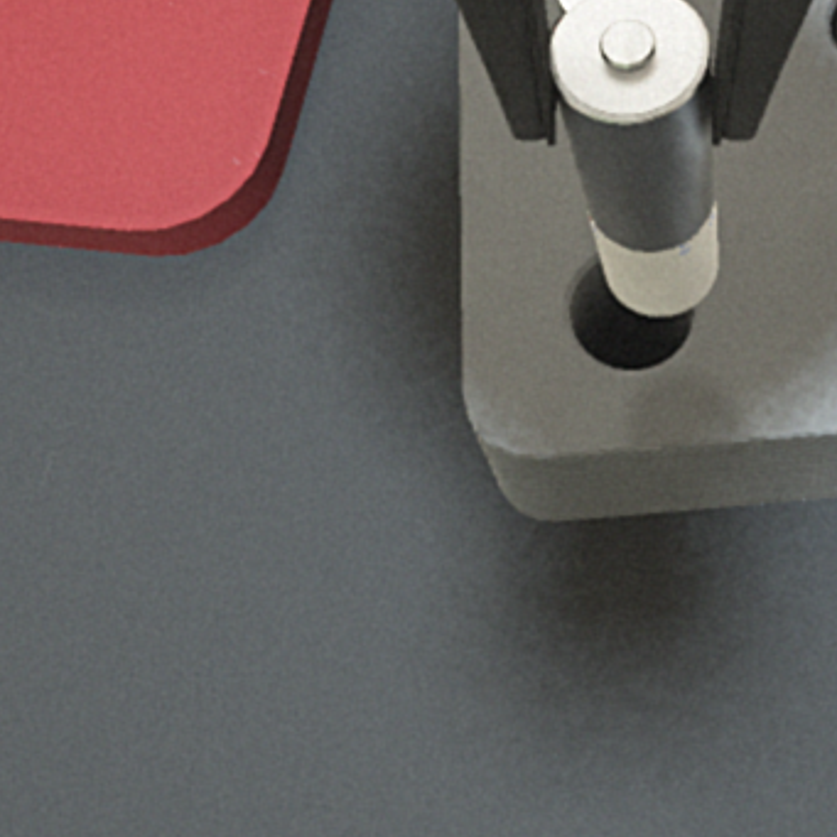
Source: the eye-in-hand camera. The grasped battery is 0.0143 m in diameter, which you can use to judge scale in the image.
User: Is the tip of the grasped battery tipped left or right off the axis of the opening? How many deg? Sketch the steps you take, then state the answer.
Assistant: Tip at (661, 262)
50 mm back along its center line: (628, 49)
If it were straight, that would be at (673, 38)
The difference has a component of 44.2 px left
At about 11.42 px/mm, that's 44.2 / 11.42 = 3.9 mm
Its rear end leans asin(3.9 / 50) = 4° that way, so its tip points right
Answer: Right, 4 degrees

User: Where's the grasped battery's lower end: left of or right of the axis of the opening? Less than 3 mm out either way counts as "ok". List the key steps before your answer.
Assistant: Tip at (661, 262), opening at (631, 308)
Gap along the axis ≈ 15.9 mm
Pushed straight in, it lands at (658, 308)
Its miss has a component of 27.0 px right
Scale that way ≈ 7.26 px/mm
Offset = 27.0 / 7.26 = 3.7 mm
Answer: Right

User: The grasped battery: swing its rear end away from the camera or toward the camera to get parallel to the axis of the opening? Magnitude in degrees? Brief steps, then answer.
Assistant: Tip at (661, 262)
50 mm back along its center line: (628, 49)
If it were straight, that would be at (673, 38)
The difference has a component of 11.3 px toward the camera
At about 9.51 px/mm, that's 11.3 / 9.51 = 1.2 mm
Its rear end leans asin(1.2 / 50) = 1° that way, so its tip points away from the camera
Answer: Away, 1 degree

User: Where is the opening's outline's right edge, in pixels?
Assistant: (694, 309)

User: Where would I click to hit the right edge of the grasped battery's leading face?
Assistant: (718, 262)

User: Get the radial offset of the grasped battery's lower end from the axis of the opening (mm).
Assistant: 3.7 mm
